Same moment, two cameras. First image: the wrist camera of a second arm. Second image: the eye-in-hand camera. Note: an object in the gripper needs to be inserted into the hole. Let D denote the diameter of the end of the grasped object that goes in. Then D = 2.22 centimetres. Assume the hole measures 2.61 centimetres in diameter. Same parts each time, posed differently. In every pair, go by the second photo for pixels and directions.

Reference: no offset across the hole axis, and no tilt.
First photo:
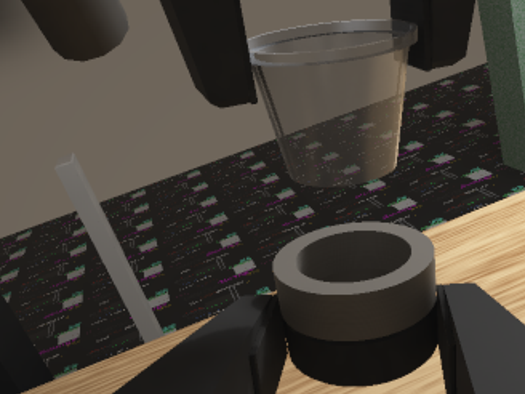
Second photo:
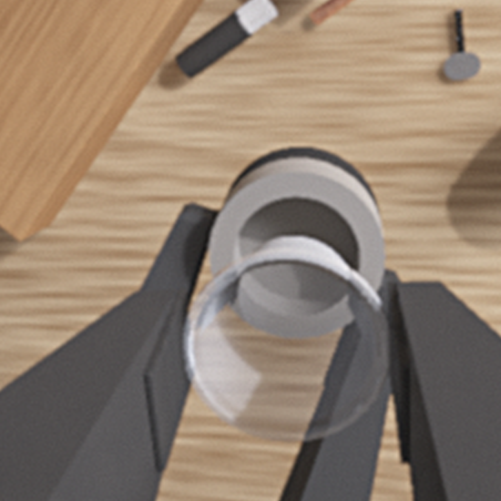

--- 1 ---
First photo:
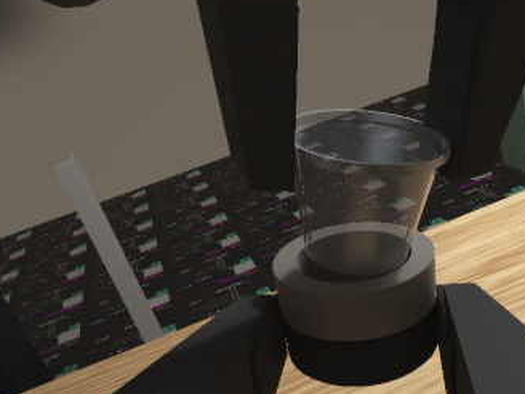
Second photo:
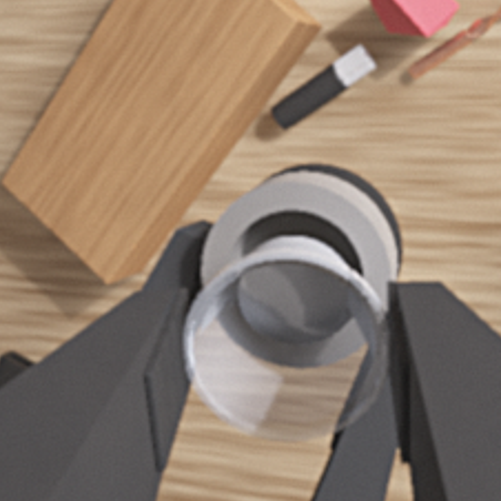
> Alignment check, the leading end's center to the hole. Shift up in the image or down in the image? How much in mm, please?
up, 2 mm
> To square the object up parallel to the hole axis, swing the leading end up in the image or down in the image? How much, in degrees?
down, 5 degrees
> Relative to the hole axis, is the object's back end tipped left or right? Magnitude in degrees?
right, 9 degrees
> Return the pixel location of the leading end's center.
[293, 293]
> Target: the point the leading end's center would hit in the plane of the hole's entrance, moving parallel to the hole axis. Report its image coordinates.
[295, 290]

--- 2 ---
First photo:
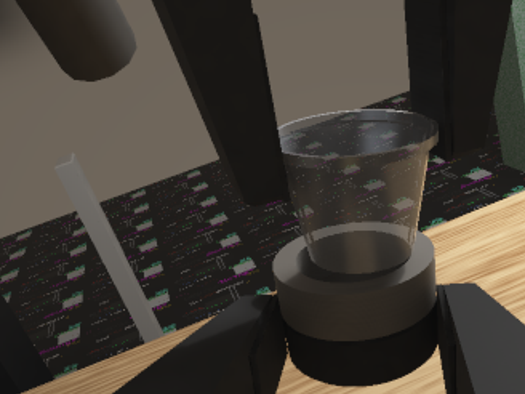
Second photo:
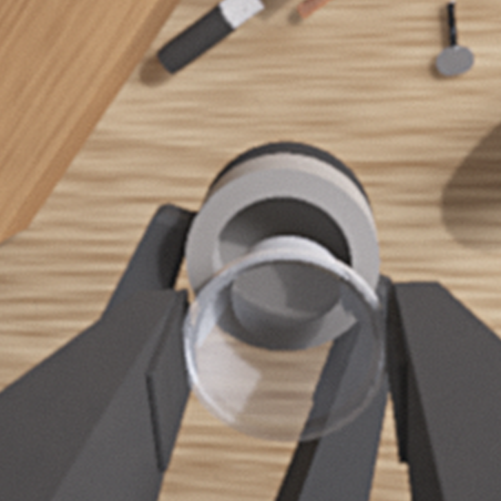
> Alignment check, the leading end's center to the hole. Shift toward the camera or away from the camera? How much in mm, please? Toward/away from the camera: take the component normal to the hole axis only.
toward, 5 mm
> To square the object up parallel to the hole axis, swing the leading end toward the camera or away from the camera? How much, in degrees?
0 degrees
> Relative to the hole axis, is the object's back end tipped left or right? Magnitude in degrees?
right, 2 degrees
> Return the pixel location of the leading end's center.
[286, 294]
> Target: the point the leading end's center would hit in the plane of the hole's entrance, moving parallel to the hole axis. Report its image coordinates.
[286, 288]

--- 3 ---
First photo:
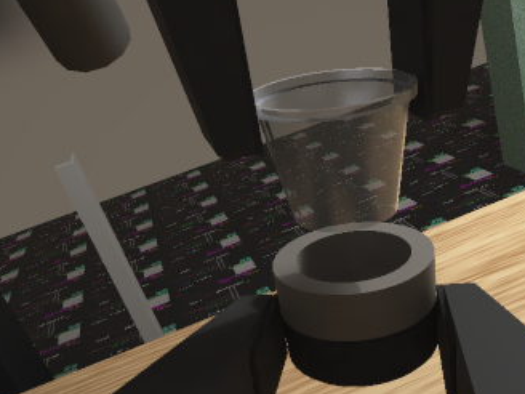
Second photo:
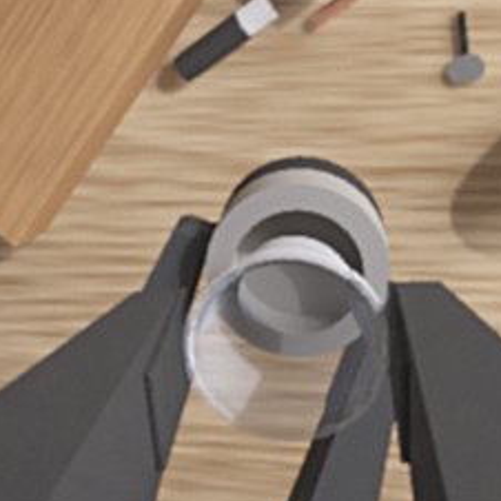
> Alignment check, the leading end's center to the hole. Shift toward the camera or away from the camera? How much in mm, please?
0 mm
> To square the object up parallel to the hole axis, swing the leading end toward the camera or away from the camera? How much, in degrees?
0 degrees
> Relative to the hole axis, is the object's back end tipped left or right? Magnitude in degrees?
0 degrees
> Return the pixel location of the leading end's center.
[293, 294]
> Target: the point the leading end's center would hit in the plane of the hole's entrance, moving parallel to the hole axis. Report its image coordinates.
[295, 274]
